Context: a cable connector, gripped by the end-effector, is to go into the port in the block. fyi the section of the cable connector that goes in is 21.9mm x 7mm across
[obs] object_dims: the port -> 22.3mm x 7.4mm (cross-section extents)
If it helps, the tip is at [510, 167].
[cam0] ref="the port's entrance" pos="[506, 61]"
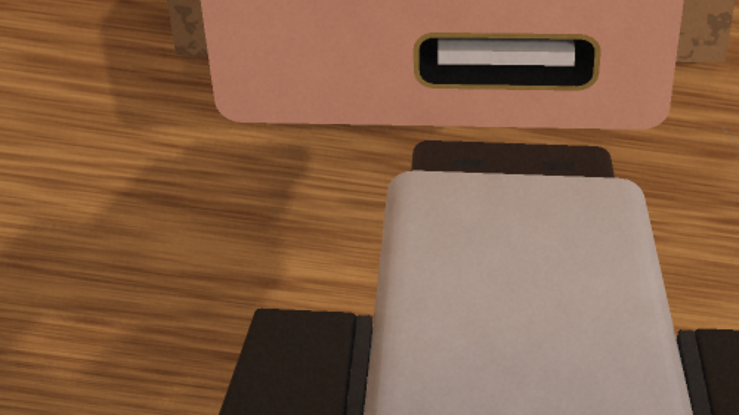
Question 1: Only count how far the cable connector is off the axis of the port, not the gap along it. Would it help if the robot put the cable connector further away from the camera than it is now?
Yes

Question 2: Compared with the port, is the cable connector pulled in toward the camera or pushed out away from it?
Pulled in

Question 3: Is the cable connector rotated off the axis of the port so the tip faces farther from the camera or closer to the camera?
farther

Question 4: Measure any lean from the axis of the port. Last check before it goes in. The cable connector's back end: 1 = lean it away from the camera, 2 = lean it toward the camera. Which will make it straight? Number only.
1

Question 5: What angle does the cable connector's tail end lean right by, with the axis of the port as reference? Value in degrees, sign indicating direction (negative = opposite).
0

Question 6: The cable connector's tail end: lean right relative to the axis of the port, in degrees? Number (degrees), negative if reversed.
0

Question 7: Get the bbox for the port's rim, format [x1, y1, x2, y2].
[418, 36, 596, 86]

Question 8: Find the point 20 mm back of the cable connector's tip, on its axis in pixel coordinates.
[517, 291]

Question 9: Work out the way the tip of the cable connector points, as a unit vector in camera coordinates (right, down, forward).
[0.07, -0.45, 0.89]

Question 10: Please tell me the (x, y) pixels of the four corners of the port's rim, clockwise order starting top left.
[418, 36], [596, 39], [592, 86], [419, 83]

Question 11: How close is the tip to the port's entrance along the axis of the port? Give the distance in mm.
22 mm

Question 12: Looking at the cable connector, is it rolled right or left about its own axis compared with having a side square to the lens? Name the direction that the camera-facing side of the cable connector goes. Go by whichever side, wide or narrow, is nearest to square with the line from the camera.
right

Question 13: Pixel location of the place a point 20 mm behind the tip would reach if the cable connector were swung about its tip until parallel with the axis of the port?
[516, 305]
